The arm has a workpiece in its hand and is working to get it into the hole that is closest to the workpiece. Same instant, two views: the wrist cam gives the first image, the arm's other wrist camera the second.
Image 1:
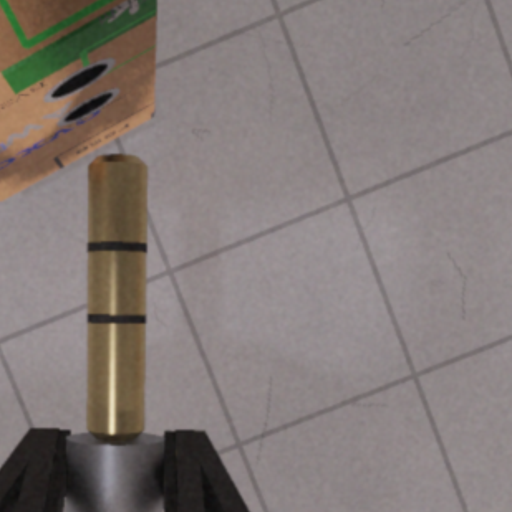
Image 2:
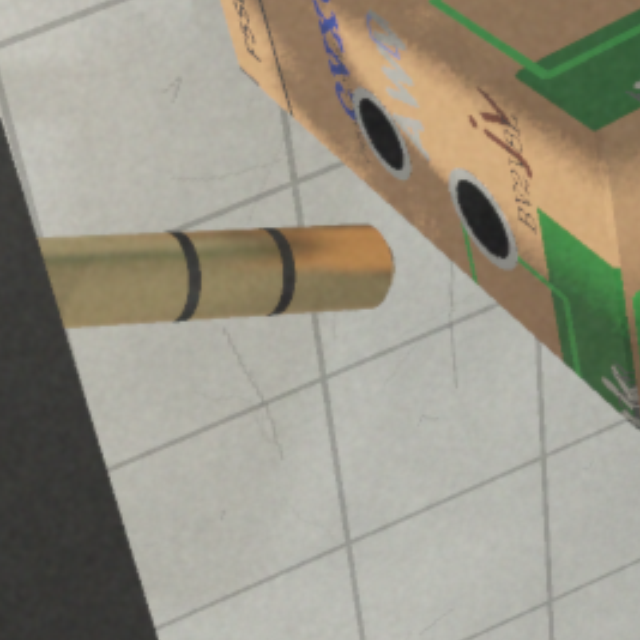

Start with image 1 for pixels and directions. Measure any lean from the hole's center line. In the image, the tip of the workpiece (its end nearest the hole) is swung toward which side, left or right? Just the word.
right

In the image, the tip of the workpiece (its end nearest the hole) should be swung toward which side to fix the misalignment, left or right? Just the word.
left
